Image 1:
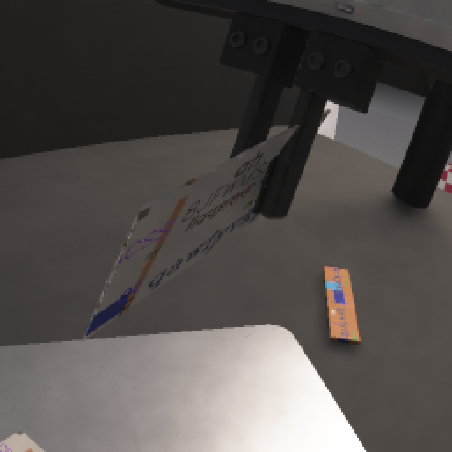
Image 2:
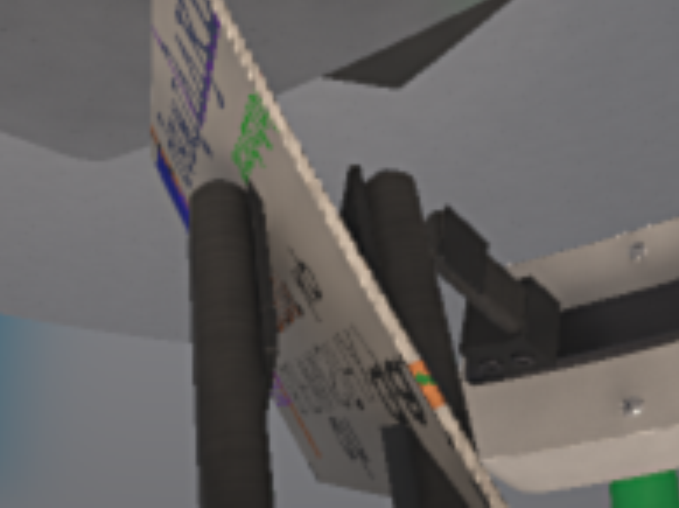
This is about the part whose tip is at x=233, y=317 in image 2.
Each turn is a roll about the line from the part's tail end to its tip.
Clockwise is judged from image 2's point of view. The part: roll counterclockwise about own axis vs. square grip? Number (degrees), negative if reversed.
23
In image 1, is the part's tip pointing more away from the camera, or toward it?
Toward
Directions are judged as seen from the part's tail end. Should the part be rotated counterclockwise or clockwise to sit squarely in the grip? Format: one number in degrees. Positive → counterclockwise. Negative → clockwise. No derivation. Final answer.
-23
